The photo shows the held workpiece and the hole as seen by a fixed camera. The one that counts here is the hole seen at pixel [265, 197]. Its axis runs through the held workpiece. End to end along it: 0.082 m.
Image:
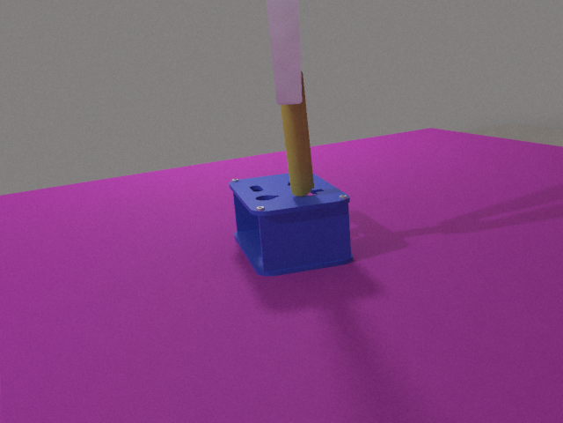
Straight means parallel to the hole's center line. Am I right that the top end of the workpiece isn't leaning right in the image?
Yes
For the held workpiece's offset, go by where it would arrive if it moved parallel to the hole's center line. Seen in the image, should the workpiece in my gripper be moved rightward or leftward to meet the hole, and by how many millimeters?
Leftward, 23.6 mm
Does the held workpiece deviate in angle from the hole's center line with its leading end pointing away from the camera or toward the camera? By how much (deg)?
20° away
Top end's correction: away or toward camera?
away
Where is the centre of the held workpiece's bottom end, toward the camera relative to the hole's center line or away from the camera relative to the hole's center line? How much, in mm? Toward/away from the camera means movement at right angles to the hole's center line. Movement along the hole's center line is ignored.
Can't tell exactly from this view: somewhere between 4.0 mm toward and 8.0 mm away. I'd look again from closer, or from another side.
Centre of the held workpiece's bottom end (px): (301, 190)
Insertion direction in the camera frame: [0.08, 0.96, 0.26]
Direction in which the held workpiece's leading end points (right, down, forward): [0.11, 0.81, 0.58]
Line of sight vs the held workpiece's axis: 56°
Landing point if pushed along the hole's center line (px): (301, 195)
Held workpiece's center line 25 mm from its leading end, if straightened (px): (298, 153)
